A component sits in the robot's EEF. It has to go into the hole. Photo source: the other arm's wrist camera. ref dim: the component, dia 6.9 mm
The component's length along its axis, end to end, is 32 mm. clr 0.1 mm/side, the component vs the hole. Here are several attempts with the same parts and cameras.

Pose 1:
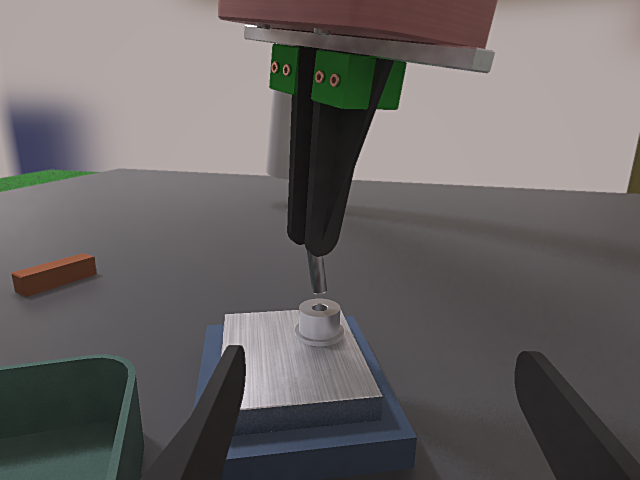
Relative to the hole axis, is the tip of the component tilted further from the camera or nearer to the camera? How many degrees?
nearer, 9°
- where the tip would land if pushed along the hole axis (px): (319, 309)
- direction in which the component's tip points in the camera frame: [0.13, 0.98, 0.13]
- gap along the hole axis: 8.2 mm

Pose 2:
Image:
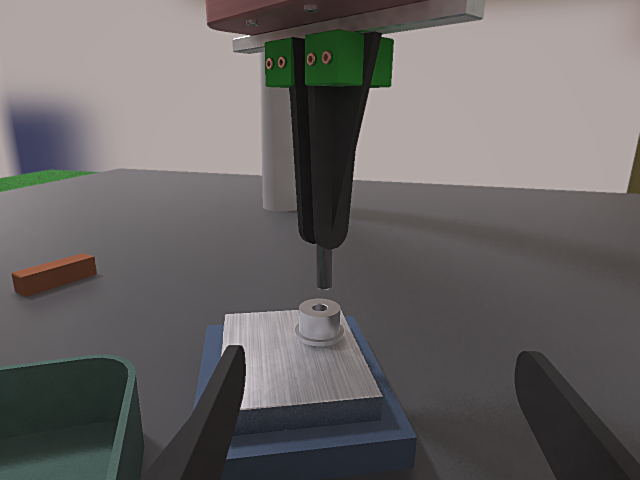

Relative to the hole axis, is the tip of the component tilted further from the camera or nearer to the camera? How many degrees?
nearer, 3°
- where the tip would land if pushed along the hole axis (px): (323, 311)
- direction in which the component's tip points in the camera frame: [0.01, 0.97, 0.23]
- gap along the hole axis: 11.6 mm

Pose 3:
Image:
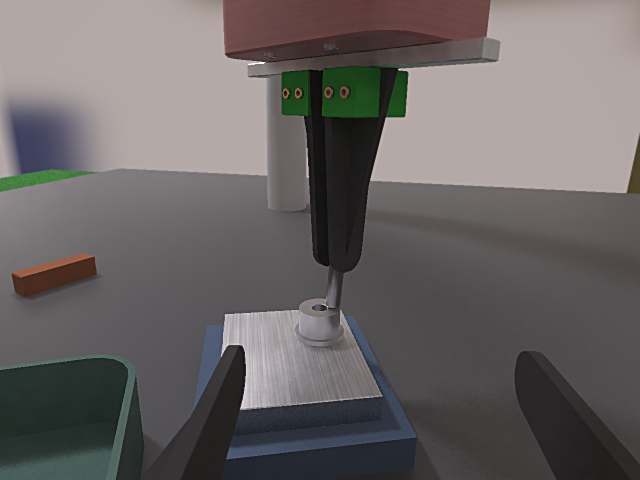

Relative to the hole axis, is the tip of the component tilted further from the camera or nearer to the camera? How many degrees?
further, 4°
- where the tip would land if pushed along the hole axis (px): (332, 307)
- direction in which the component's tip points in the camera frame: [-0.08, 0.93, 0.35]
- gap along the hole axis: 0.7 mm
